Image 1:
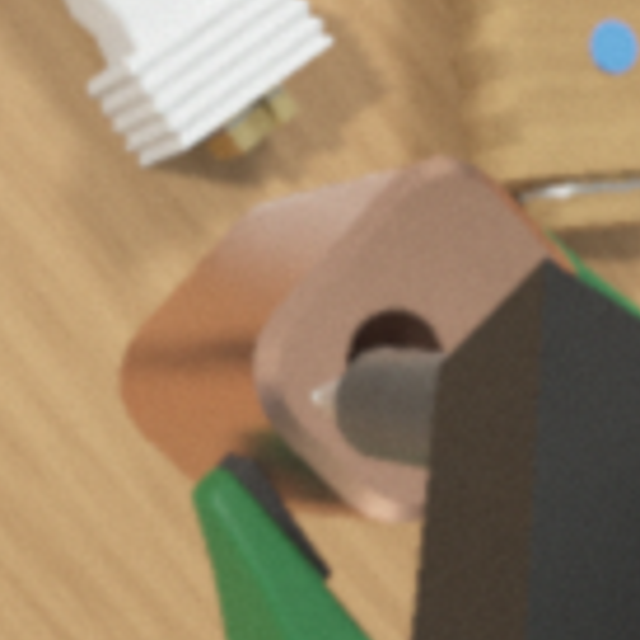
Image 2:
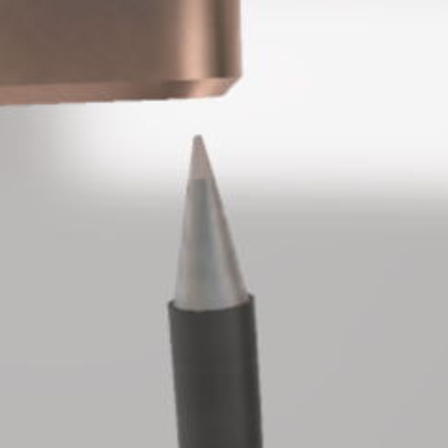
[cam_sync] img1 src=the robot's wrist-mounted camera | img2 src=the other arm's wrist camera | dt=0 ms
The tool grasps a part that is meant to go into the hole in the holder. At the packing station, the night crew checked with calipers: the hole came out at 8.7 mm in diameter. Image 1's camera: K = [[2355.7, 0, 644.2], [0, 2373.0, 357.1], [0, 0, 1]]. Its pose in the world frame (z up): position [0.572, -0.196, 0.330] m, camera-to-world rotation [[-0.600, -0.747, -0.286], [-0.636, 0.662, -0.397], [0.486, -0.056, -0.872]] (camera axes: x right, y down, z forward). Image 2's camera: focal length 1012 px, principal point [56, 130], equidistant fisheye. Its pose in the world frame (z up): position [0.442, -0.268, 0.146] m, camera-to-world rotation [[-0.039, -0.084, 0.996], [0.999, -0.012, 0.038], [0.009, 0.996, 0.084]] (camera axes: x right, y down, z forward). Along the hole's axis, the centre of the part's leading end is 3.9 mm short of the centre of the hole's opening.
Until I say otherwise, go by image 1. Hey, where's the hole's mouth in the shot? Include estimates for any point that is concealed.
[395, 361]
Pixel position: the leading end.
[317, 395]
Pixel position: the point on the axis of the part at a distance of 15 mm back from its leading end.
[384, 404]
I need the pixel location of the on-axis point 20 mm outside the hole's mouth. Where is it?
[498, 354]
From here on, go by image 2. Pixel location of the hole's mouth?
[110, 96]
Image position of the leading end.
[197, 135]
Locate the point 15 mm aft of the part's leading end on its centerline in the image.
[210, 296]
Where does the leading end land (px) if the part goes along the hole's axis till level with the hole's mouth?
[196, 91]
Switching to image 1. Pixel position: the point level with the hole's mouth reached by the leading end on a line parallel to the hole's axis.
[300, 396]
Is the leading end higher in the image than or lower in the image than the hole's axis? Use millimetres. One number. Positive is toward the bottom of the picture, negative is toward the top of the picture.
2.4
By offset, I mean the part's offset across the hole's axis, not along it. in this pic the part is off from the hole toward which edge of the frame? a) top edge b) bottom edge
b
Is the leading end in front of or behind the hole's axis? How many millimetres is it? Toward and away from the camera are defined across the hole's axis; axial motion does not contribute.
8.5 mm in front
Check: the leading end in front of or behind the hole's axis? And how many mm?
8.5 mm in front
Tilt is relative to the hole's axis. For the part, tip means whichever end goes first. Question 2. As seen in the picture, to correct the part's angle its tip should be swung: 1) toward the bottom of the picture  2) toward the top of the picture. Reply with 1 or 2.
1
